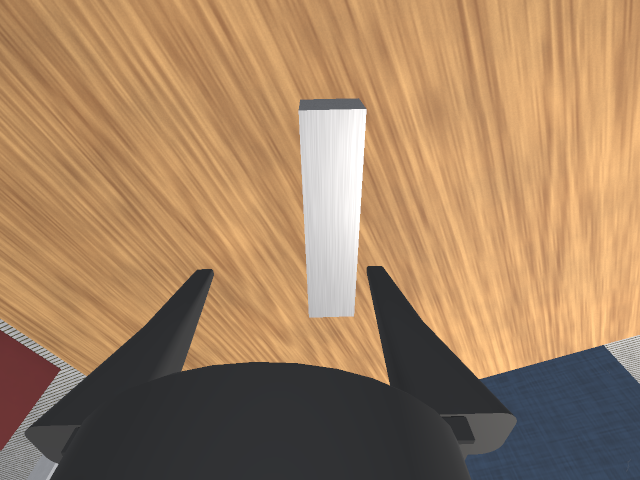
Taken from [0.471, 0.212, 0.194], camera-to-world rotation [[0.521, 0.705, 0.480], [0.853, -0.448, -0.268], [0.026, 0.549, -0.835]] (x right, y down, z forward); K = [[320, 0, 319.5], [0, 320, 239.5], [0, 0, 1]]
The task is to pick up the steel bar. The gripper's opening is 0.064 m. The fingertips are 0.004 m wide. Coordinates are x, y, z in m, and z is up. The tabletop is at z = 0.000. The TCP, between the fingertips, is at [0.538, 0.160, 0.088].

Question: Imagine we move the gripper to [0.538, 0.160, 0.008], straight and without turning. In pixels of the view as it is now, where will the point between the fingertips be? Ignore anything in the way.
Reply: [297, 190]

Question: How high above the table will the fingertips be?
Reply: 0.008 m

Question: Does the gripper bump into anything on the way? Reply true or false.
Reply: true
